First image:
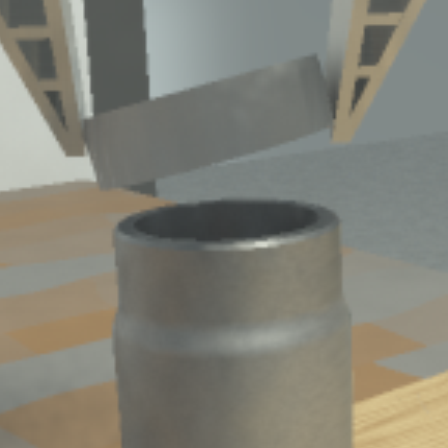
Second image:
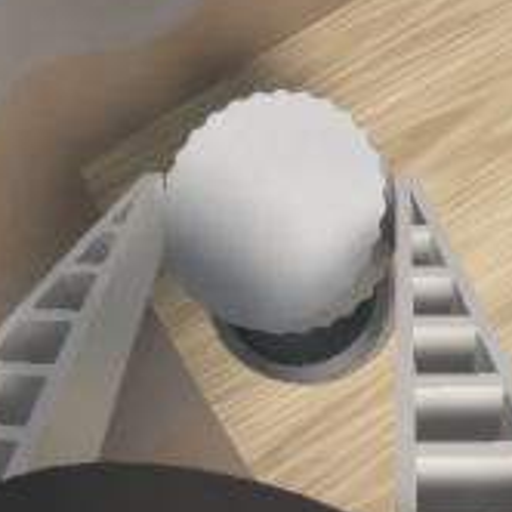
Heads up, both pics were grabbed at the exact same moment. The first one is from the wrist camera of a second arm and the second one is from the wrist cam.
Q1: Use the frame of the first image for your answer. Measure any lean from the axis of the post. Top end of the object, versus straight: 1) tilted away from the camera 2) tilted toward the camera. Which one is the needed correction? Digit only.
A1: 2

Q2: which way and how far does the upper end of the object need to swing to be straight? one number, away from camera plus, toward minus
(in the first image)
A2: -5°

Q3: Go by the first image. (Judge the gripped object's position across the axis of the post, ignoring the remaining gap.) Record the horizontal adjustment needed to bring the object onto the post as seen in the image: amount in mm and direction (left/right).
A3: 1 mm right

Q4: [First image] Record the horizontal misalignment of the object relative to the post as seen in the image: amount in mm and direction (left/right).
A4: 1 mm left

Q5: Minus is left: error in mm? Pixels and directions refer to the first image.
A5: -1 mm

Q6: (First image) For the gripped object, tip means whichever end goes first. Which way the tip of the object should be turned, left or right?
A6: It should be turned to the left.

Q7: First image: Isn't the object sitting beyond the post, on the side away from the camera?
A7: Yes

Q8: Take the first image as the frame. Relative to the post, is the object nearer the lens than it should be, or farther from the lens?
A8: Farther

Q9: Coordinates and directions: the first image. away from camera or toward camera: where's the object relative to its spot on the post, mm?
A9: away from camera, 16 mm
